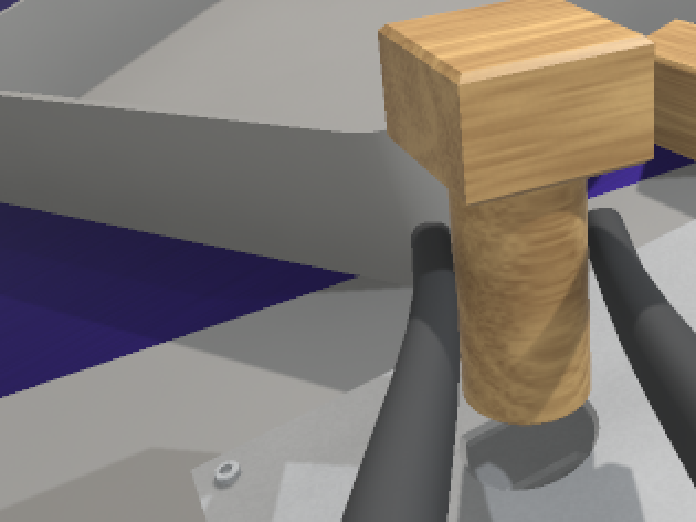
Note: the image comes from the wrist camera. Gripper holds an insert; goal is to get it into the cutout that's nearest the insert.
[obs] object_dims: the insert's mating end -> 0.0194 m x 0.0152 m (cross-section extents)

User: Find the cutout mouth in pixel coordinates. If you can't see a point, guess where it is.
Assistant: (528, 435)
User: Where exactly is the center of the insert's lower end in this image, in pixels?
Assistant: (526, 389)
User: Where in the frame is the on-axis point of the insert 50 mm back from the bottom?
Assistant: (511, 75)
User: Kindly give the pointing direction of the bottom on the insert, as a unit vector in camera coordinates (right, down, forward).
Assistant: [0.07, 0.91, 0.40]
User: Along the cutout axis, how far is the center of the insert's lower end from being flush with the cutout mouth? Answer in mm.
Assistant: 6.5 mm
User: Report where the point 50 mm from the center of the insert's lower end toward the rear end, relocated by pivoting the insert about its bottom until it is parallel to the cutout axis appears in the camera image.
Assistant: (437, 106)
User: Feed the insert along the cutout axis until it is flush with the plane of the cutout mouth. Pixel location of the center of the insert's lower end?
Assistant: (536, 420)
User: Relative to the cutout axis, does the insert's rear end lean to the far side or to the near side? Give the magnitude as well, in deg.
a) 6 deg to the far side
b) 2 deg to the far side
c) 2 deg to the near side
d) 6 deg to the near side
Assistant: a
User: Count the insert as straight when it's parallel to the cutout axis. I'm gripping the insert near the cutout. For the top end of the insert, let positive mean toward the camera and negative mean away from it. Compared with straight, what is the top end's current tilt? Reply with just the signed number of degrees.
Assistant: -6
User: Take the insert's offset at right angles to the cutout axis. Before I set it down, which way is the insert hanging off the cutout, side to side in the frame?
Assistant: Right
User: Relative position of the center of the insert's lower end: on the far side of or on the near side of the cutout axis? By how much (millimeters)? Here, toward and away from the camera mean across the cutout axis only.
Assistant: far side, 2.5 mm
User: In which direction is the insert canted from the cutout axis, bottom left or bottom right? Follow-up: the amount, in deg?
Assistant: left, 12 deg
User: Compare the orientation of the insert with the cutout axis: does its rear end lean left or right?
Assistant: right
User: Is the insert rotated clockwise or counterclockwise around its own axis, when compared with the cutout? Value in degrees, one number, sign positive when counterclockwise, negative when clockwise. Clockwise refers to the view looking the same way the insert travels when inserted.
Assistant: 2
